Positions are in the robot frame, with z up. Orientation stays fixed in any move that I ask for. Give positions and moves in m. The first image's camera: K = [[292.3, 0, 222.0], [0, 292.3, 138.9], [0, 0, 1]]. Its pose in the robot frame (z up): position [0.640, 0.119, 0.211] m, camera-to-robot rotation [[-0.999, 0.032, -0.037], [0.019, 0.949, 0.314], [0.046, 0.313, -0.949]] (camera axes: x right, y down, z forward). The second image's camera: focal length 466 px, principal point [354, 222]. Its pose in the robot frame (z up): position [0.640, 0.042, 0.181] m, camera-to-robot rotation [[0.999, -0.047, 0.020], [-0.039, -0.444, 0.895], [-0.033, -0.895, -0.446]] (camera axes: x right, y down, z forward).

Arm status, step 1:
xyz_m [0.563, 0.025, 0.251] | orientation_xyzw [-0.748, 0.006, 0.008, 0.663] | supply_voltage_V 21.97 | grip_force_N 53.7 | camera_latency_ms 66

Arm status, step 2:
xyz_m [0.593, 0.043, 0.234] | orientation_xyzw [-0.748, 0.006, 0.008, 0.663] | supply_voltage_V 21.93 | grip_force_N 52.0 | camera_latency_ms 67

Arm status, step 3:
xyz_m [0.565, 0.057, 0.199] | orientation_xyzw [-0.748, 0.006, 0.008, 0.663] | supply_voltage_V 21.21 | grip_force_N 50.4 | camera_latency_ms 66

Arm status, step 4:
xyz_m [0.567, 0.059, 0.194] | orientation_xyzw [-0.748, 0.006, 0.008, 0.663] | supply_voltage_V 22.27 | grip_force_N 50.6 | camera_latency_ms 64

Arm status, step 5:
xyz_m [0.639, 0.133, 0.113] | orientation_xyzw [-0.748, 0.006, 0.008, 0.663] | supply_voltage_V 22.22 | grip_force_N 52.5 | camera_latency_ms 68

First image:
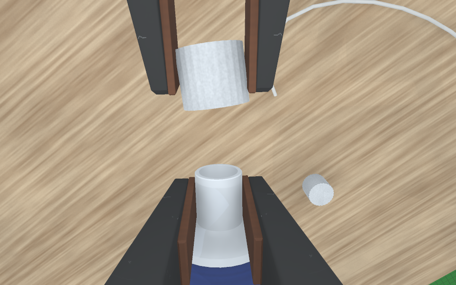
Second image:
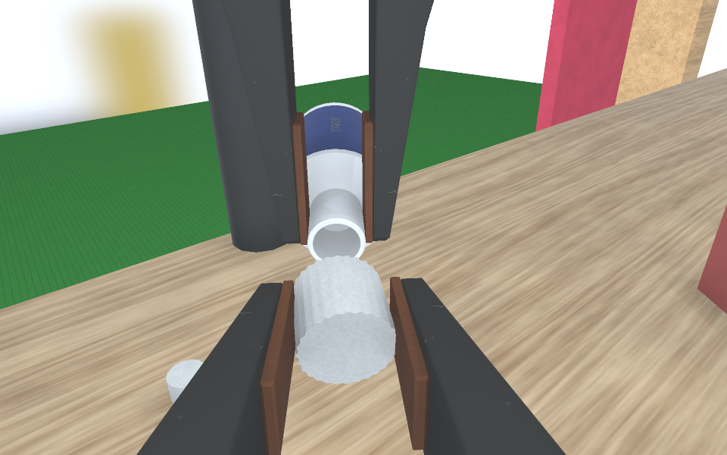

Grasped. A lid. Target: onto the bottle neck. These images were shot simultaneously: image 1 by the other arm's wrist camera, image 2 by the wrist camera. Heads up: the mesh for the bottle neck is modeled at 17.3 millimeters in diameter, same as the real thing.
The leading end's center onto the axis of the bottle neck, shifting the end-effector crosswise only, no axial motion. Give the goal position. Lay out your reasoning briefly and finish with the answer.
Now at [0.639, 0.133, 0.113]
Move by [0.000, 0.000, -0.002]
x: 0.639 + 0.000 = 0.639
y: 0.133 + 0.000 = 0.133
z: 0.113 - 0.002 = 0.111
Answer: [0.639, 0.133, 0.111]
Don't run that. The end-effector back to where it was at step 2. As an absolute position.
[0.593, 0.043, 0.234]
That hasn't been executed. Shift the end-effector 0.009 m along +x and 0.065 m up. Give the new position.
[0.648, 0.133, 0.178]
